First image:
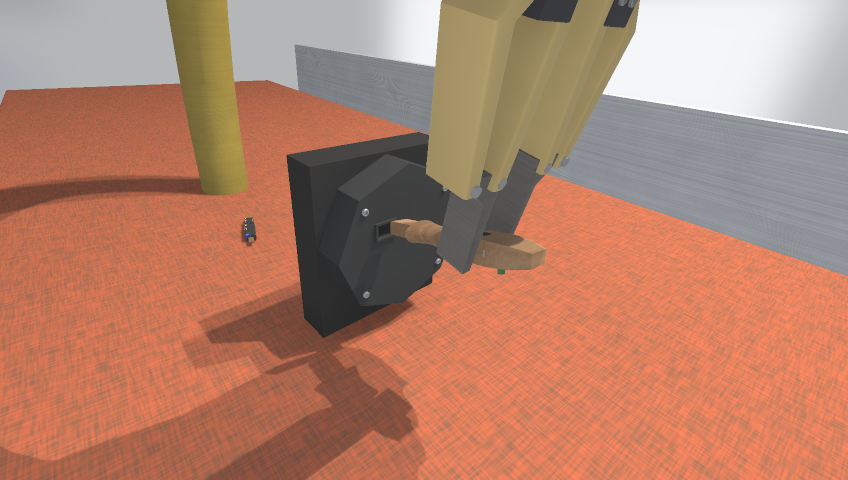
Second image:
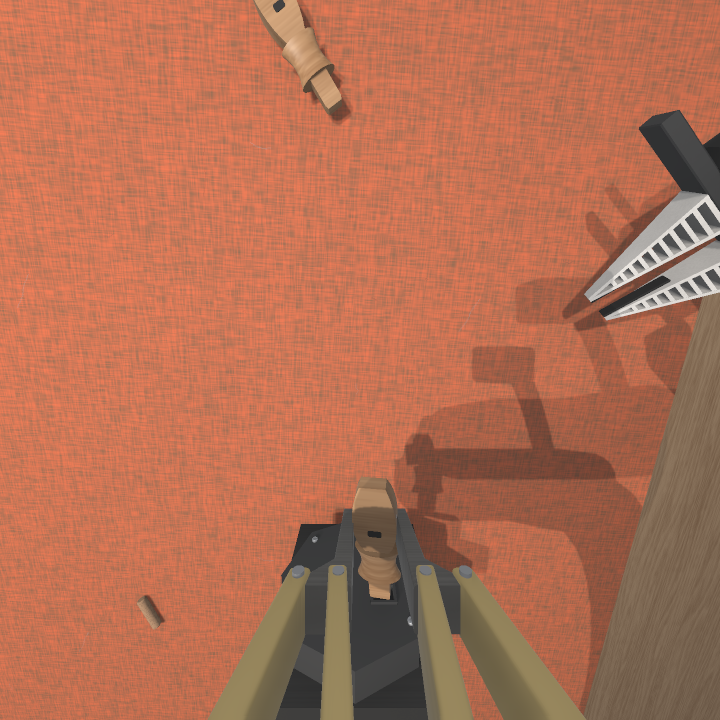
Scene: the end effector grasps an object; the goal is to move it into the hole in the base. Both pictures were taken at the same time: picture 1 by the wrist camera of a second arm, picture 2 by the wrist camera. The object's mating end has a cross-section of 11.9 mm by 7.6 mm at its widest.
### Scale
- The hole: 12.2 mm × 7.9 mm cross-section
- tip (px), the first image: (396, 225)
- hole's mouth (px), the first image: (387, 230)
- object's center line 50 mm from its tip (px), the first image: (467, 242)
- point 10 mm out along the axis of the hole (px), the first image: (398, 236)
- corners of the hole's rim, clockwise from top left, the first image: (378, 227), (395, 221), (394, 233), (378, 239)
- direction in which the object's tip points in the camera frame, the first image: [-0.72, -0.19, 0.67]
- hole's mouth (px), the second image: (383, 592)
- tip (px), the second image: (380, 592)
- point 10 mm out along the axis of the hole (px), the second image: (383, 579)
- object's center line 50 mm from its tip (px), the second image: (376, 535)
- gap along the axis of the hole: 0.0063 m
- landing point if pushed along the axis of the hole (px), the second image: (380, 600)
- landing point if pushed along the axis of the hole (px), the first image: (389, 222)
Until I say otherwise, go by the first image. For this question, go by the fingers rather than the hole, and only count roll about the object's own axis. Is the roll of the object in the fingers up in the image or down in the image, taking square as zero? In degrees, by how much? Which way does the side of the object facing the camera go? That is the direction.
up, 10°
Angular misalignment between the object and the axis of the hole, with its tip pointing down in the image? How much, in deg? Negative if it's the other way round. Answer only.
11
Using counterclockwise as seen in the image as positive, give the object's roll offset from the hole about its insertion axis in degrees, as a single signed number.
-10
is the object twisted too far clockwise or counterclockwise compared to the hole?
clockwise
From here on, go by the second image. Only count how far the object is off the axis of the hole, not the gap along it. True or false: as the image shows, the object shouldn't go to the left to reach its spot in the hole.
True
